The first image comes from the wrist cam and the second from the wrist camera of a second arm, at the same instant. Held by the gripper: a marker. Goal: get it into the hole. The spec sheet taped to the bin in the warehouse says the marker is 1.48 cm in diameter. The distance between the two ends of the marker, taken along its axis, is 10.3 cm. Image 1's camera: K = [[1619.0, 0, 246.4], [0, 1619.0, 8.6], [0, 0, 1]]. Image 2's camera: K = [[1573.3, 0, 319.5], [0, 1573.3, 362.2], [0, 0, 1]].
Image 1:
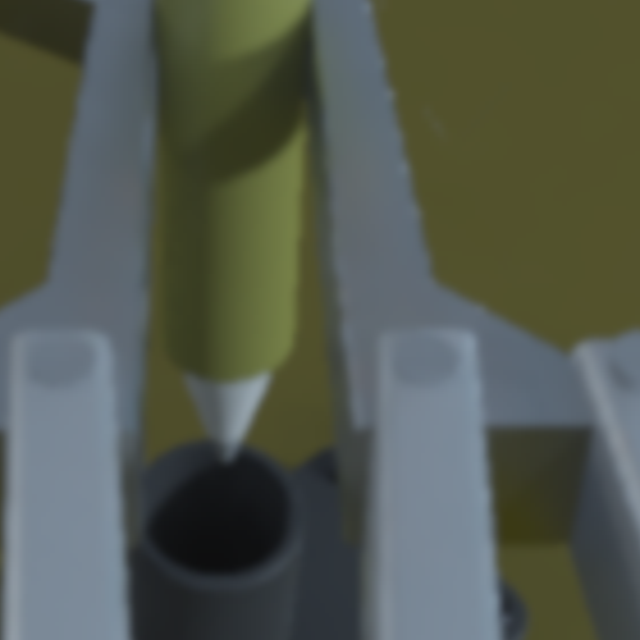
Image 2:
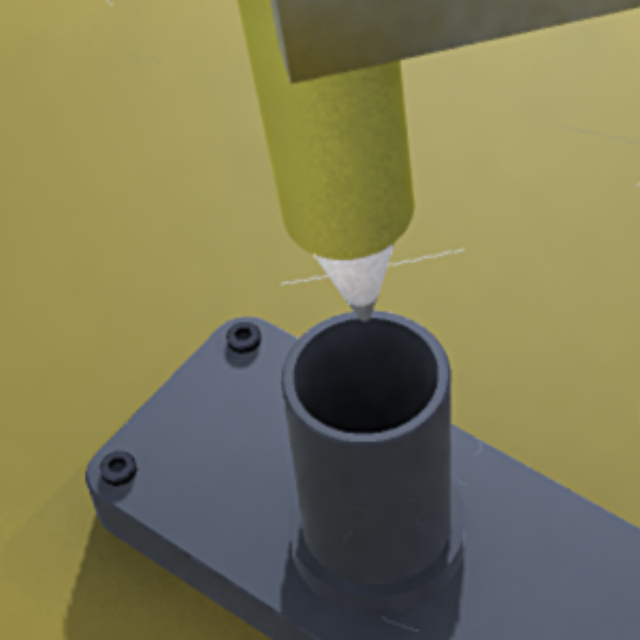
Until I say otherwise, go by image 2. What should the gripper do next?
Tilt the marker's upper end 3° to the right and 3° further from the camera, pivoting on its bottom. Then slide it straight in.
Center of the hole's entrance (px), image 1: [216, 509]
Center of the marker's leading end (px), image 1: [225, 457]
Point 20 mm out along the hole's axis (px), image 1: [225, 404]
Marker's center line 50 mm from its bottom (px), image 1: [230, 124]
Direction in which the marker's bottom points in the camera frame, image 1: [-0.02, 0.82, 0.57]
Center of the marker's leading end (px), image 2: [364, 316]
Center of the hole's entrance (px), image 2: [365, 374]
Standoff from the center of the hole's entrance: 11 mm
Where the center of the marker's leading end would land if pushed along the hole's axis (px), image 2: [368, 370]
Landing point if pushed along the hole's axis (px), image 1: [220, 513]
